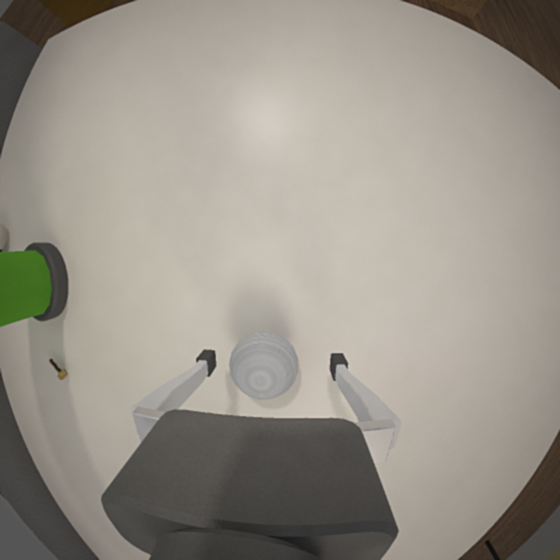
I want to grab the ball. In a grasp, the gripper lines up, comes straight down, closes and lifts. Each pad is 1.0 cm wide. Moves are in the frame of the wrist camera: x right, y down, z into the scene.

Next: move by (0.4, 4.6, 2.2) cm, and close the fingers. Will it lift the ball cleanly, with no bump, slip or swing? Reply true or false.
false
